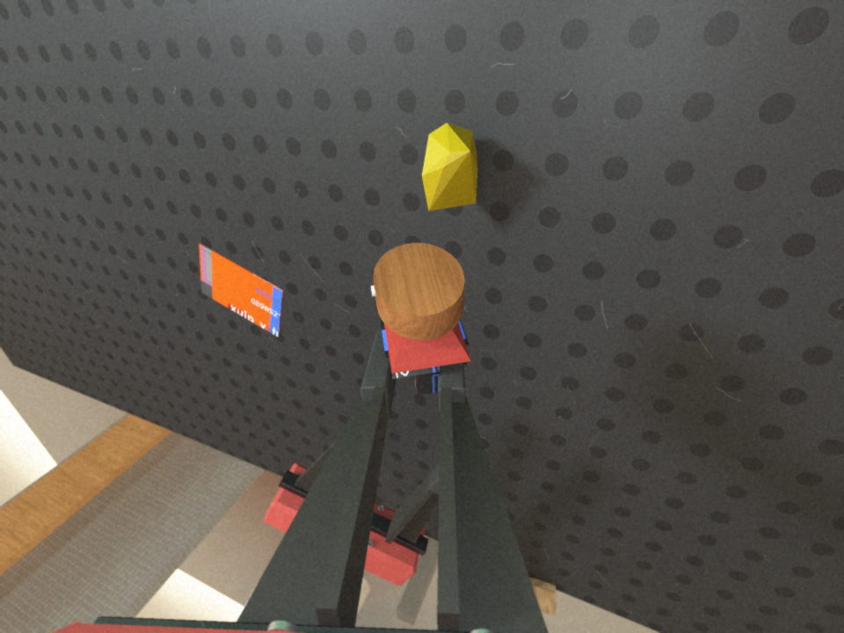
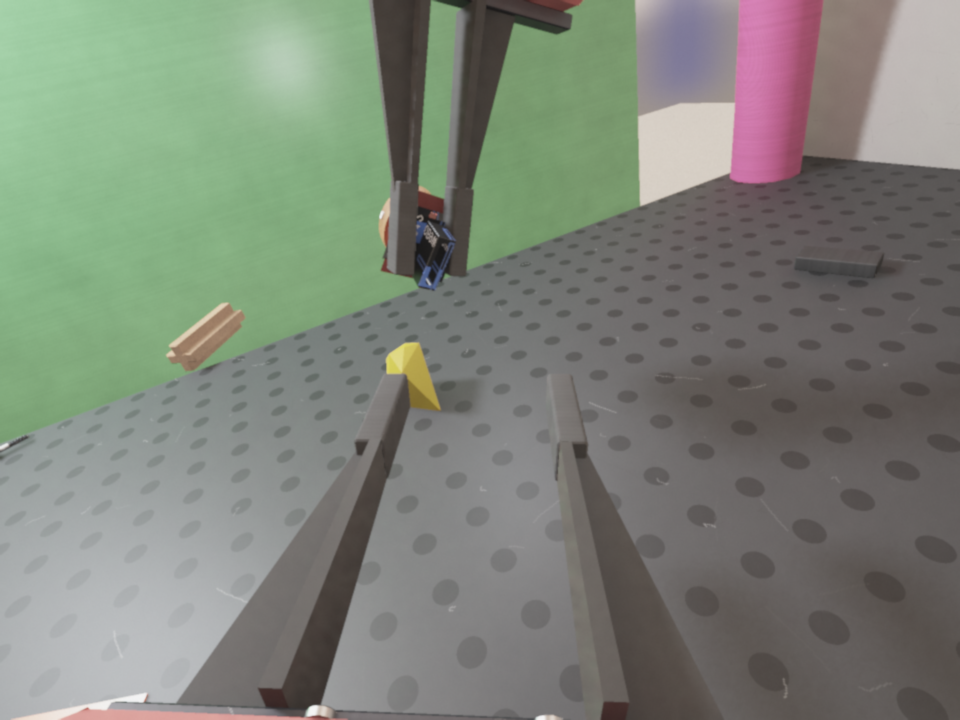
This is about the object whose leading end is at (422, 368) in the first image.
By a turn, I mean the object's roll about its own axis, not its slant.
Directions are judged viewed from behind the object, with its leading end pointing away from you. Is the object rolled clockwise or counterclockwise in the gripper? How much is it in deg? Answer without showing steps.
Counterclockwise, 12.2°
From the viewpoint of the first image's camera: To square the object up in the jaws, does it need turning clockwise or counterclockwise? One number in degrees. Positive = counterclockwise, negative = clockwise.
-12.2
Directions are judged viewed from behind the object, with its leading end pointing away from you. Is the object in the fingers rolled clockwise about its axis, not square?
No
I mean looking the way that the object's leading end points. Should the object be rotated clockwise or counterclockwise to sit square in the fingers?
Clockwise
